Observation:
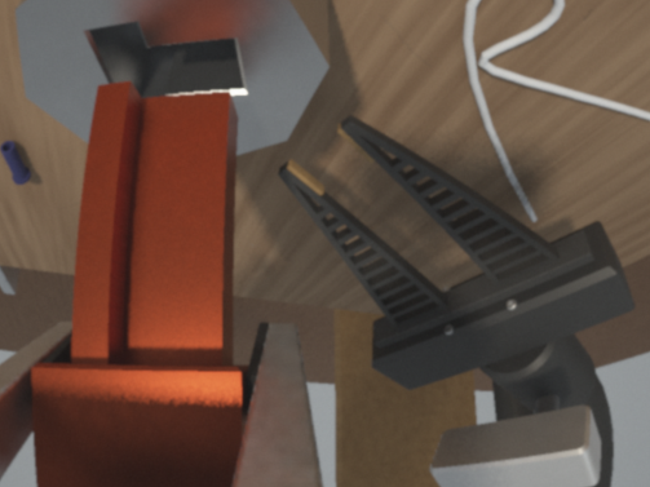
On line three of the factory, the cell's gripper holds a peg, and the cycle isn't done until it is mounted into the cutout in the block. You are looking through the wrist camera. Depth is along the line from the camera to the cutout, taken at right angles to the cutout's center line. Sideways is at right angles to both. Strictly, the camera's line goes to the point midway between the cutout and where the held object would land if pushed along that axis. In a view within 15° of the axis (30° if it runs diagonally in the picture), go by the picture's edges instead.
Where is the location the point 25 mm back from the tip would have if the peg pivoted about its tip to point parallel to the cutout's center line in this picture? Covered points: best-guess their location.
(160, 183)

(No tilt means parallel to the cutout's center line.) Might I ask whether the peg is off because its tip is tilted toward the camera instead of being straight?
Yes

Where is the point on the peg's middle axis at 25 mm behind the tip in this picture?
(168, 193)

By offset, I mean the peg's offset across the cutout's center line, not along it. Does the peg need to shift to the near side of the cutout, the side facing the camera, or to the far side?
near

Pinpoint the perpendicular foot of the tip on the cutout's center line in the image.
(167, 95)

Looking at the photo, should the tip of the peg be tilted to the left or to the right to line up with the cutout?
To the right.

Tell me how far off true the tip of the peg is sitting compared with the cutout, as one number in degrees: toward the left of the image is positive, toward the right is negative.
5°

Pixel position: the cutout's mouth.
(172, 72)

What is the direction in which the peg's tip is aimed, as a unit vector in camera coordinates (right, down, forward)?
[-0.01, -0.99, 0.12]

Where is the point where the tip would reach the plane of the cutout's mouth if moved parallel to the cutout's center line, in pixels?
(180, 86)

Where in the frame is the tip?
(175, 109)

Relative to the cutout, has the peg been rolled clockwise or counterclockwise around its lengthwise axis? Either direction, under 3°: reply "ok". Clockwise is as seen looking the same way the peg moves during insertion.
ok

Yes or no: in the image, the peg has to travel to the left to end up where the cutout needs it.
Yes

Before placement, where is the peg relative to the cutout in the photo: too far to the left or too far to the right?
It's too far to the right.

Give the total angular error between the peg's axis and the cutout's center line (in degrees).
13
